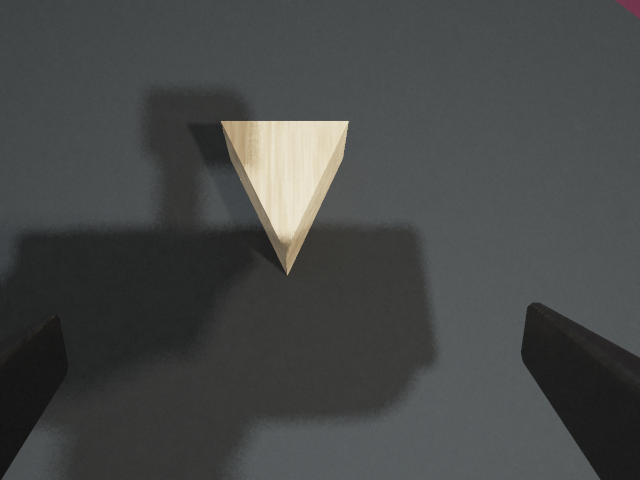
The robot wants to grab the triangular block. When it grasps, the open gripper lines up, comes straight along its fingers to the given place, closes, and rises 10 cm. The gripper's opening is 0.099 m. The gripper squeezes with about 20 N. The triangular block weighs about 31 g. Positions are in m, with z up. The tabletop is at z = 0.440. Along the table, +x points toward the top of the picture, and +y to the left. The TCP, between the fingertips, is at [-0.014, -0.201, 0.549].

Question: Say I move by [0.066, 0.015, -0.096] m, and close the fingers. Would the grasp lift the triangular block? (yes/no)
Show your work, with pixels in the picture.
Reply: Open fingertips: [150, 225] and [380, 221]
Their height above the table: 0.014 m
Way in: clear.
The fingers overlap it by 0.027 m from their tips.
Width at the pads: 0.019 m
Once gripped, the pads press on it about 25° from head-on.
Weight: about 31 g
Center of mass: [286, 179]
The pads can hold that.
Answer: yes

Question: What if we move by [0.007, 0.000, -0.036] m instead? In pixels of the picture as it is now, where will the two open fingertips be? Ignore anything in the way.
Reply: [123, 338] and [470, 329]

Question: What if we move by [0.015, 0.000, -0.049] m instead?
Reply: [139, 321] and [455, 313]

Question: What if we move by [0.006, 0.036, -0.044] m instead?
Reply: [6, 345] and [344, 336]

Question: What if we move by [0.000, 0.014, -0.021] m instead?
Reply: [40, 356] and [435, 345]
